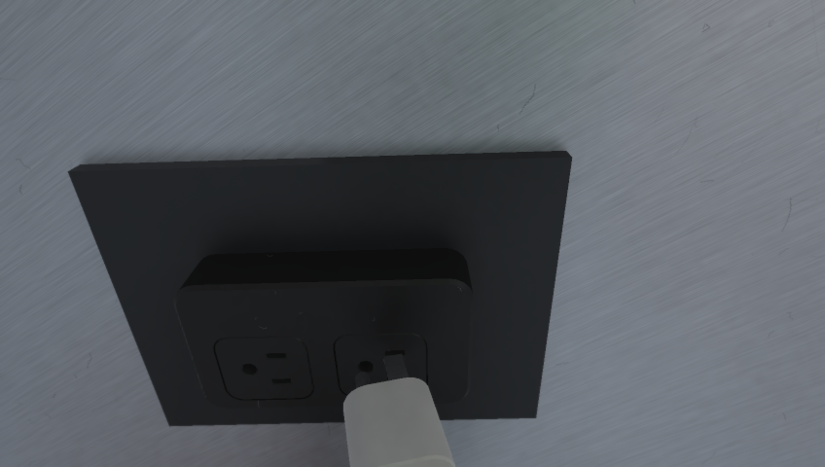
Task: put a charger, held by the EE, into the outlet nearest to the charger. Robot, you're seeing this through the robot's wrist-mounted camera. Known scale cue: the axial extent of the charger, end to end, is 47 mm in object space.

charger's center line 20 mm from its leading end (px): (389,418)
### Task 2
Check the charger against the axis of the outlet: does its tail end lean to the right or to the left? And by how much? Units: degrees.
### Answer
12.2° right
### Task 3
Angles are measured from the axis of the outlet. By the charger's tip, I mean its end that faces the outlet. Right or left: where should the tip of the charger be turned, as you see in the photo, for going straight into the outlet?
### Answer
right
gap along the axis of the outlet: 9.9 mm
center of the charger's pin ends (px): (378,373)
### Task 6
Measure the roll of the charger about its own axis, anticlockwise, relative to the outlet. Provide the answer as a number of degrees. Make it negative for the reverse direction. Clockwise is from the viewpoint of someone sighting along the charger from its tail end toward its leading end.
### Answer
0.0
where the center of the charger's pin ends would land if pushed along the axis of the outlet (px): (380,353)
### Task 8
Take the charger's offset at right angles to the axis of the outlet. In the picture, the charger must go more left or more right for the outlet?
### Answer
More right
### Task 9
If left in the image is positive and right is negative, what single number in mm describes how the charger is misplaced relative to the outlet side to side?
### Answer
+0.8 mm
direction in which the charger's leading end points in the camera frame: [-0.22, -0.44, 0.87]
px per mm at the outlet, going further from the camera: 2.0
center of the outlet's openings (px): (381,366)
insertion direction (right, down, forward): [0.00, -0.48, 0.88]
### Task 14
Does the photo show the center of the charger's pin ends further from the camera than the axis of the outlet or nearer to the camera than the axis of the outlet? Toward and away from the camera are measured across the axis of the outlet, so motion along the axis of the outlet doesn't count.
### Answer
nearer
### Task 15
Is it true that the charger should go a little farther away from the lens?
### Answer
Yes
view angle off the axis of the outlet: 44.3°
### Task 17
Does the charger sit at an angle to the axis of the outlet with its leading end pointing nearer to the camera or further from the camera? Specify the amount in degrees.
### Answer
3.0° further
